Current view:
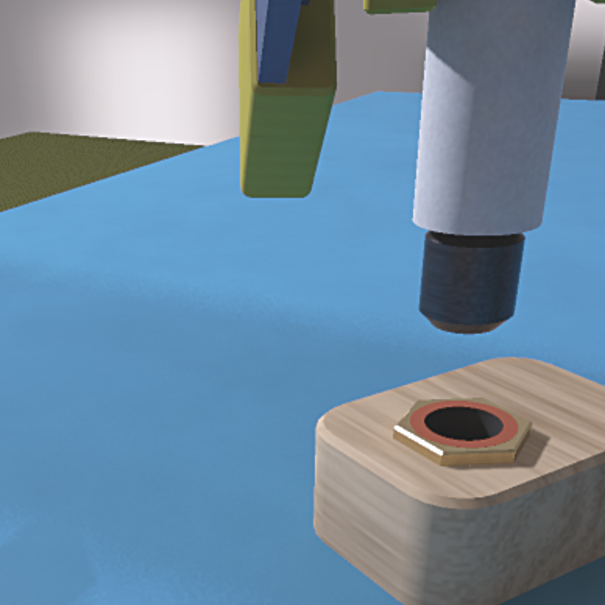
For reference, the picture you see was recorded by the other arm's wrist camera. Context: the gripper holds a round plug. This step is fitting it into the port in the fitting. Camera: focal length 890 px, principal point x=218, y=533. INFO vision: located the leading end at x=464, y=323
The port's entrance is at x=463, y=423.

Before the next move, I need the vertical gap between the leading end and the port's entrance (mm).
25.4 mm
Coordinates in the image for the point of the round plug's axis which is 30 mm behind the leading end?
x=491, y=86
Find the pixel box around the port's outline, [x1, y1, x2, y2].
[424, 406, 503, 441]
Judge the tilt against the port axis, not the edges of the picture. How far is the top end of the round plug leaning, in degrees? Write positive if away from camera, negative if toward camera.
+2°
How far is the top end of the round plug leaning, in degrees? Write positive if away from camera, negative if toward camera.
+2°
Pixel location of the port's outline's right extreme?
x=503, y=426
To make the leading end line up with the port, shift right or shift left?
Right
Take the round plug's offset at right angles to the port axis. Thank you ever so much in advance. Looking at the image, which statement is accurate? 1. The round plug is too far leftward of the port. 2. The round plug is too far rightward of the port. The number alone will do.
1
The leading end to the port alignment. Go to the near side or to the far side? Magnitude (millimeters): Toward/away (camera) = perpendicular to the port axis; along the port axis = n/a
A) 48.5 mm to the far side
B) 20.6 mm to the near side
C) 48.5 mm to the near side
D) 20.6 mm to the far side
D
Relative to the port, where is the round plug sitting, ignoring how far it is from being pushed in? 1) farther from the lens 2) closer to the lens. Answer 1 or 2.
2
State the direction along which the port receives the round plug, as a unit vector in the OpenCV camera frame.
[0.04, 0.83, 0.55]
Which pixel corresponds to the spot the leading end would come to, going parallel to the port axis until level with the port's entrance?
x=445, y=479
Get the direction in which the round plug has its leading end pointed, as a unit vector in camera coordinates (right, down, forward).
[0.03, 0.85, 0.52]
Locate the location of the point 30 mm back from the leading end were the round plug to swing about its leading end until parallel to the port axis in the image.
x=492, y=87
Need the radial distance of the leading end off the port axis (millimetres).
20.6 mm
